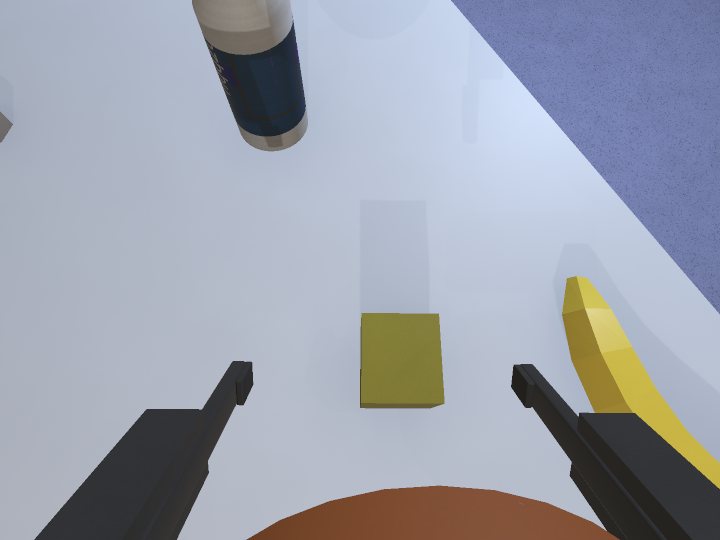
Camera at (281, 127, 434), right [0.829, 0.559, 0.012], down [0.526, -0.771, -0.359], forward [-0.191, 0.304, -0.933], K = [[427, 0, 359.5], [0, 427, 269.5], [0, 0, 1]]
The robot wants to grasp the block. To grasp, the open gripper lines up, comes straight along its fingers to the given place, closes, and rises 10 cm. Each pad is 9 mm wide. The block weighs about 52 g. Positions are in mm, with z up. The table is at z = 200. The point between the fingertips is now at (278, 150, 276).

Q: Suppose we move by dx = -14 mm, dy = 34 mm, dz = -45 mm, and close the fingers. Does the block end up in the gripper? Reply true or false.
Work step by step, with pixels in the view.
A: Open fingertips: (294, 310) and (485, 312)
Their height above the table: 31 mm
Way in: clear.
The fingers overlap it by 14 mm from their tips.
Width at the pads: 36 mm
Once gripped, the pads press on it head-on.
Weight: about 52 g
Center of mass: (397, 363)
The pads can hold that.
Answer: true
